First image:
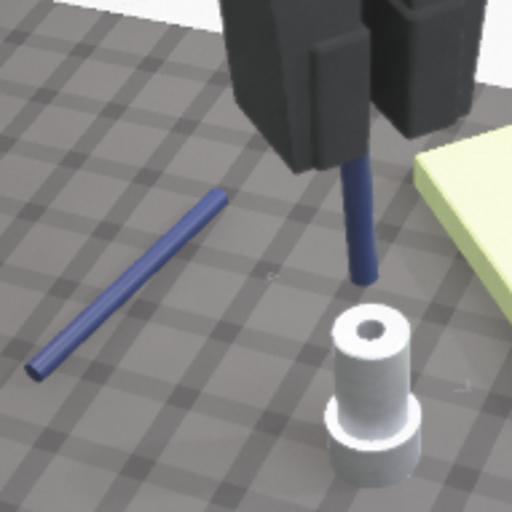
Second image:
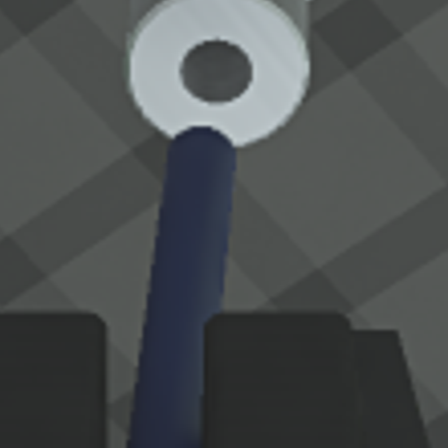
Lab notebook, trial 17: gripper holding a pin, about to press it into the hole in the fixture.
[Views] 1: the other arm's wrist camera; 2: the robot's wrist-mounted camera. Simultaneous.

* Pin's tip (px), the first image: (364,276)
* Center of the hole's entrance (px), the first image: (370,329)
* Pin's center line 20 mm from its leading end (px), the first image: (356,176)
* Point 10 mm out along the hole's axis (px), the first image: (369,284)
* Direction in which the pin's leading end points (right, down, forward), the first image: [0.13, 0.56, 0.82]
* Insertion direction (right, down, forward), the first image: [0.09, 0.57, 0.81]
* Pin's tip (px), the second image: (201,156)
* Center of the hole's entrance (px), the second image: (216,72)
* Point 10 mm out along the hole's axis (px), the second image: (213,143)
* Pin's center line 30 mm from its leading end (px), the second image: (170,416)
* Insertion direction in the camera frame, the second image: [0.05, -0.57, 0.82]
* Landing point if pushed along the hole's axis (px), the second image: (205,69)
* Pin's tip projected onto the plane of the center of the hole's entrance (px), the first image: (365,330)
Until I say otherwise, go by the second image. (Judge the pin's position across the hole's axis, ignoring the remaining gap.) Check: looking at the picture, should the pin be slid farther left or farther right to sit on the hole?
Farther right
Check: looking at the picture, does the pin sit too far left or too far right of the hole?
Too far left
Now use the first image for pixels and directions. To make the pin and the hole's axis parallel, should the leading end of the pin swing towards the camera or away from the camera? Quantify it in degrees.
Towards, 1 degree
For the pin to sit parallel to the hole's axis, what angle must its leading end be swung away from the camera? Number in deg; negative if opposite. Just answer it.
-1
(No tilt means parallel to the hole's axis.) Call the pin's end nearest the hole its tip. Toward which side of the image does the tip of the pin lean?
Right
